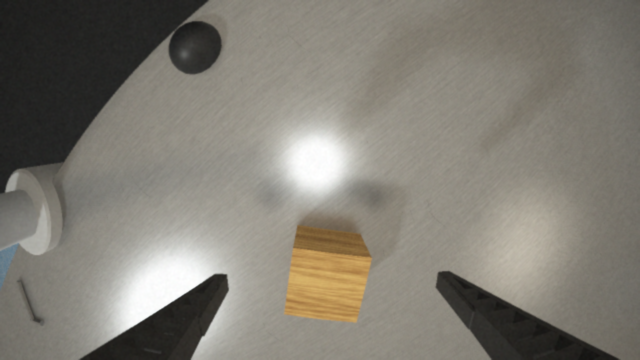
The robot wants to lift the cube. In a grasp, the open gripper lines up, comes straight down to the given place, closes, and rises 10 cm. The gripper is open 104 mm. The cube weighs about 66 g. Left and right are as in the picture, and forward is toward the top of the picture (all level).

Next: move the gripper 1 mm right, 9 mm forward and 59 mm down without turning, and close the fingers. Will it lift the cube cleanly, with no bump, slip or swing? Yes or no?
No
